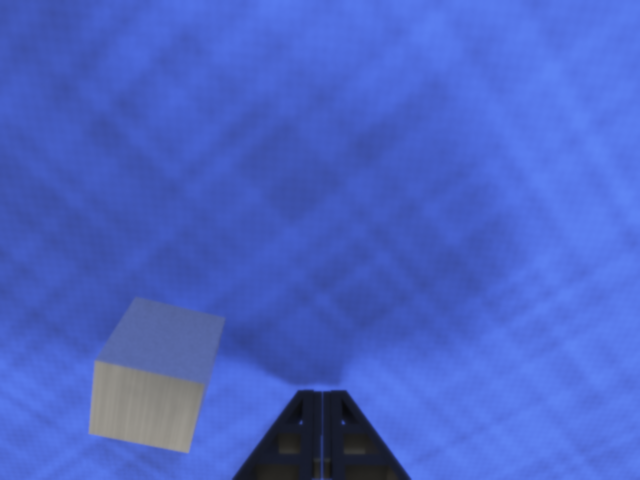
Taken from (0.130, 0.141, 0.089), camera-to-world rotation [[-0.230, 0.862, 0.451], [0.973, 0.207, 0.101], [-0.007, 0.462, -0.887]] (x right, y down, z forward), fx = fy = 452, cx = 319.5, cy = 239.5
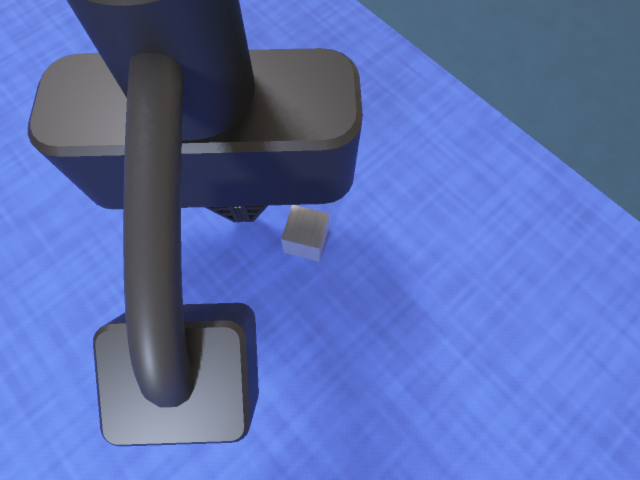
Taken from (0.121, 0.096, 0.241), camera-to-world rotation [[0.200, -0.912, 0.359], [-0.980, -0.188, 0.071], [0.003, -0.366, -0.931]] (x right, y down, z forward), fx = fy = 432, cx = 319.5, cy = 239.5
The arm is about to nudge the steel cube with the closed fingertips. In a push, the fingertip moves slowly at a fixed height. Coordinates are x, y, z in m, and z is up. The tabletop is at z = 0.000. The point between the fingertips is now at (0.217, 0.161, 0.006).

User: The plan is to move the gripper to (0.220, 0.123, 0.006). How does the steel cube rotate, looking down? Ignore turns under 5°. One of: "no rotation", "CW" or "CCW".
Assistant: CW
